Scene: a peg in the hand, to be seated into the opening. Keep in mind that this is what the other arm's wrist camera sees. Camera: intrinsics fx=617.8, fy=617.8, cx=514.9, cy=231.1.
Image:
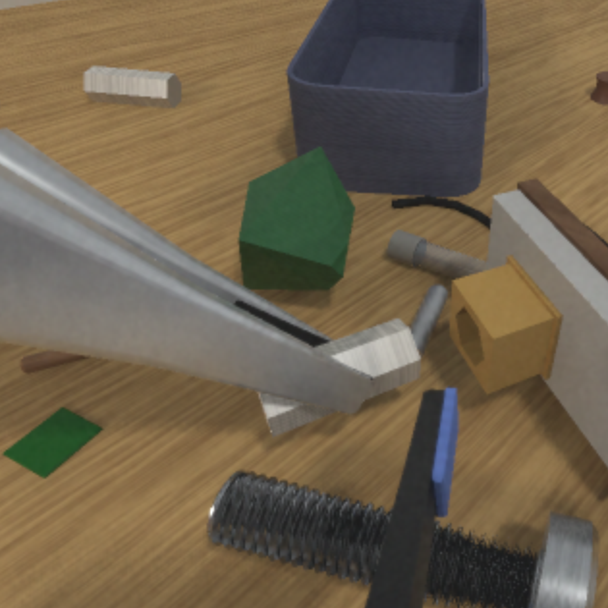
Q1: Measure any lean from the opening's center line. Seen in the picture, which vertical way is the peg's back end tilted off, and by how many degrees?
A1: Down, 2°
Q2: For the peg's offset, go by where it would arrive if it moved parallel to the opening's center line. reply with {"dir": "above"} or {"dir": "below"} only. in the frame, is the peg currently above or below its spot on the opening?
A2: {"dir": "above"}
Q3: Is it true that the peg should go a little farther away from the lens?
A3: No
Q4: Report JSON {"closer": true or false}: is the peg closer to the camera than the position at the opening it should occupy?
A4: {"closer": false}
